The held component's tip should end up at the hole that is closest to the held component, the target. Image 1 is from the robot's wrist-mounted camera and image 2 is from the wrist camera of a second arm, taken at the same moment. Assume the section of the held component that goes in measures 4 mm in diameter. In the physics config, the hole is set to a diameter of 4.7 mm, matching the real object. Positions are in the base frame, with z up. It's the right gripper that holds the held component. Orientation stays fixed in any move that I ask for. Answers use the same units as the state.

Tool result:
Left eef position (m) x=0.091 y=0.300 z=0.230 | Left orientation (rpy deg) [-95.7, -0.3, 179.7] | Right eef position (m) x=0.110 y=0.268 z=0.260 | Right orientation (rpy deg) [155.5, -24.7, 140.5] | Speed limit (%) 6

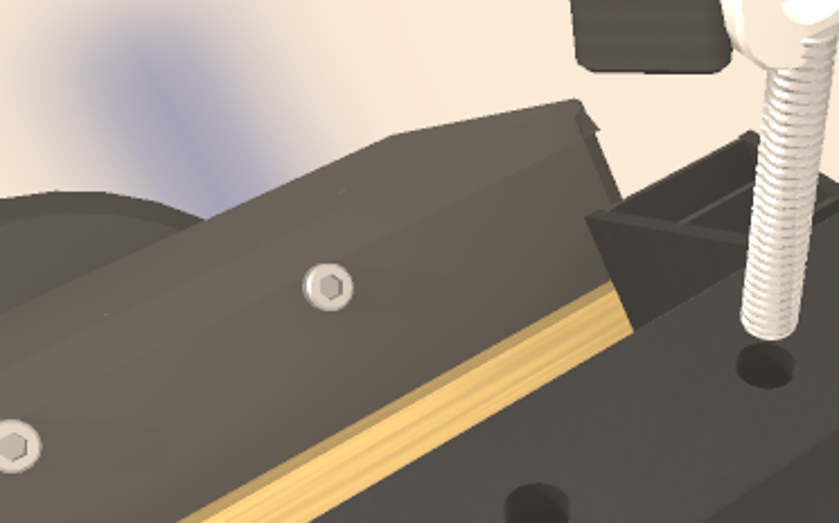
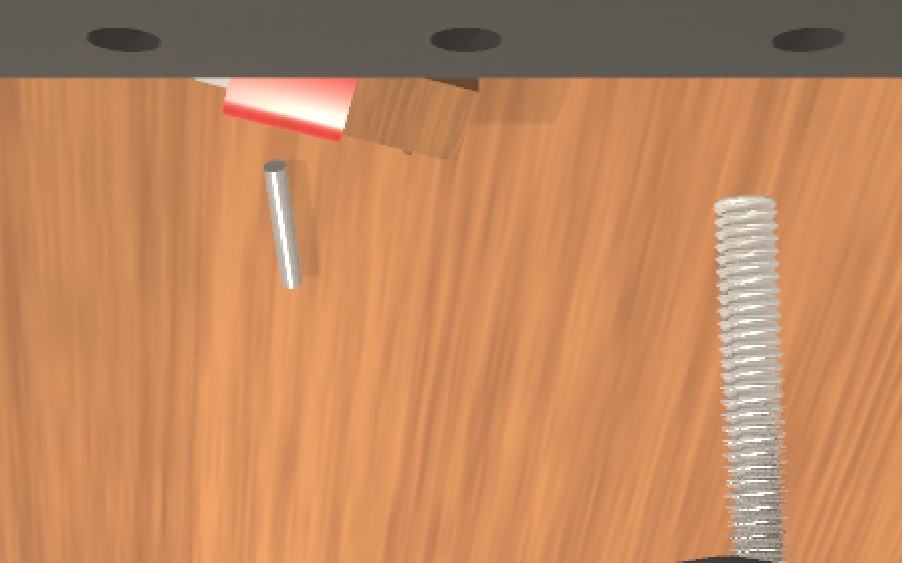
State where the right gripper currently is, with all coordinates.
x=0.110 y=0.268 z=0.260

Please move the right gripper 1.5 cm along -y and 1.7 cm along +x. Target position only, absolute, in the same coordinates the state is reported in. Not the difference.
x=0.127 y=0.253 z=0.260
